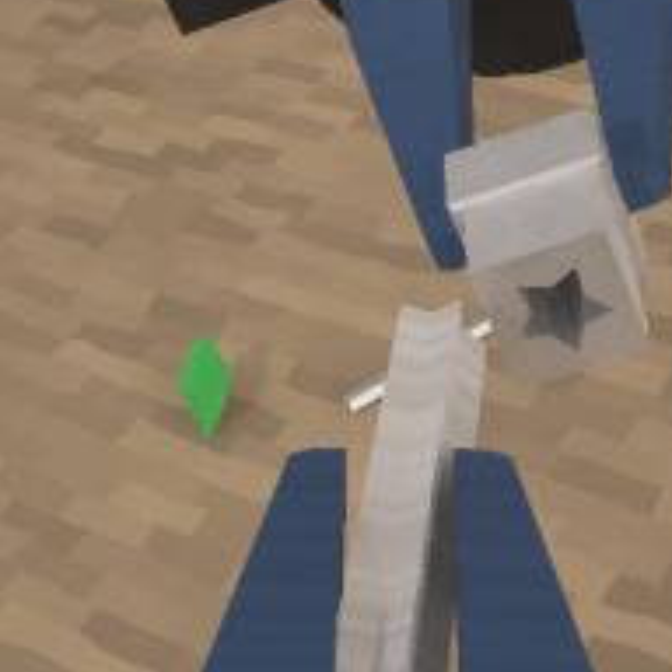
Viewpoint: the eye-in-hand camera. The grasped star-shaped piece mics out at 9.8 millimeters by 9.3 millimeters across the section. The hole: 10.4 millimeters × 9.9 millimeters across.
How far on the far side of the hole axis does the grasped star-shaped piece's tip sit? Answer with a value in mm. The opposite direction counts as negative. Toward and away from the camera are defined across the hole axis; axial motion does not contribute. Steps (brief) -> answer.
Tip at [437, 336], hole at [560, 311]
Gap along the axis ≈ 2.0 mm
Pushed straight in, it lands at [436, 324]
Its miss has a component of 4.6 px farther from the camera
Scale that way ≈ 8.21 px/mm
Offset = 4.6 / 8.21 = 0.6 mm
So: 0.6
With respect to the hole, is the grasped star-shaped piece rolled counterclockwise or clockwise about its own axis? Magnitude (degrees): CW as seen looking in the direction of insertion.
Clockwise, 12°
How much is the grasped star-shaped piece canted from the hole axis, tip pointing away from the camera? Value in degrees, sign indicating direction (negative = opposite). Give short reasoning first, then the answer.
Tip at [437, 336]
30 mm back along its center line: [401, 551]
If it were straight, that would be at [441, 543]
The difference has a component of 7.5 px farther from the camera
At about 9.34 px/mm, that's 7.5 / 9.34 = 0.8 mm
Its back end leans asin(0.8 / 30) = 2° that way, so its tip points closer to the camera
So: -2
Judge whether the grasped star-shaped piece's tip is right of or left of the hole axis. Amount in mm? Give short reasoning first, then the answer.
Tip at [437, 336], hole at [560, 311]
Gap along the axis ≈ 2.0 mm
Pushed straight in, it lands at [436, 324]
Its miss has a component of 124.1 px left
Scale that way ≈ 9.72 px/mm
Offset = 124.1 / 9.72 = 12.8 mm
So: Left, 12.8 mm
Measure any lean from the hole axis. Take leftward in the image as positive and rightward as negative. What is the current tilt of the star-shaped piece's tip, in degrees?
-7°
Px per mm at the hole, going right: 9.8
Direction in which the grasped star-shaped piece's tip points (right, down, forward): [0.13, -0.40, 0.91]
